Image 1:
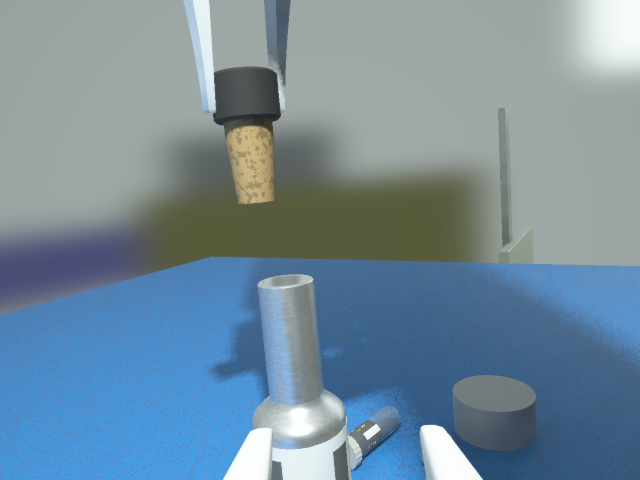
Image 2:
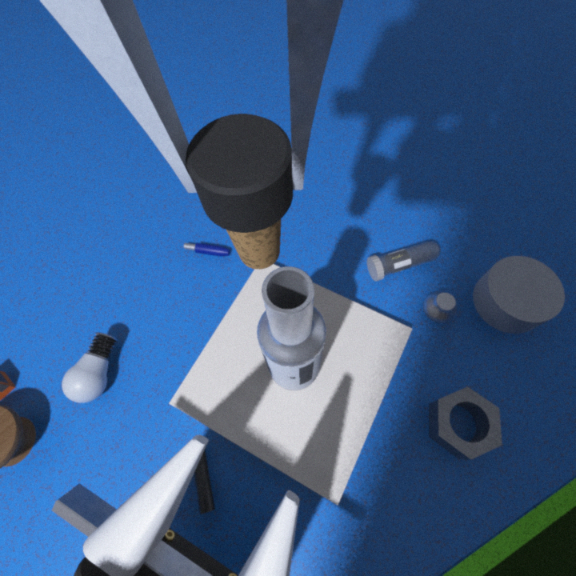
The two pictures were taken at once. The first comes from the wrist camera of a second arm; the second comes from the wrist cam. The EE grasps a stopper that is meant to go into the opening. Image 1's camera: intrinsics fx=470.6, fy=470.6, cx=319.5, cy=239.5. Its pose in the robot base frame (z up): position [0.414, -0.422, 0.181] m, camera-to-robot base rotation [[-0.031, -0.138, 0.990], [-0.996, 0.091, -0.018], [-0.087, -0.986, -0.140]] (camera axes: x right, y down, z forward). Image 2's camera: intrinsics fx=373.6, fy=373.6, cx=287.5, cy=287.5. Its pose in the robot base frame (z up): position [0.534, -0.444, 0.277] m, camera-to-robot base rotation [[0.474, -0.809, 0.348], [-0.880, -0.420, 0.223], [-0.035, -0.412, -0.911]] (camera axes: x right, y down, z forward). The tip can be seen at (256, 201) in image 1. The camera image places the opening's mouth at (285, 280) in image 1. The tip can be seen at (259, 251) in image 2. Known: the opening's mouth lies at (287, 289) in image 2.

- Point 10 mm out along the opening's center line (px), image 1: (282, 254)
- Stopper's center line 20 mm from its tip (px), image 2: (251, 214)
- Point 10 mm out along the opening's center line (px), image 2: (286, 278)
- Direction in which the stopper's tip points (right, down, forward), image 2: [0.04, 0.41, 0.91]
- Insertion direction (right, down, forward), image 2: [0.03, 0.41, 0.91]
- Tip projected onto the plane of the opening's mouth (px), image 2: (267, 289)
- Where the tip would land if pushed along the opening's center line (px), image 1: (265, 284)
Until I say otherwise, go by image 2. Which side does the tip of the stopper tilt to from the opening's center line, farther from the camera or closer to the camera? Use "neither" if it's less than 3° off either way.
neither
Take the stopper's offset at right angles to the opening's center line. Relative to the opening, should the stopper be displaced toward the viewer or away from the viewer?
Toward the viewer
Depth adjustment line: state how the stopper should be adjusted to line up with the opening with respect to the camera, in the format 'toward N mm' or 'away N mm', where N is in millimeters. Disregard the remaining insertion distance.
toward 1.2 mm
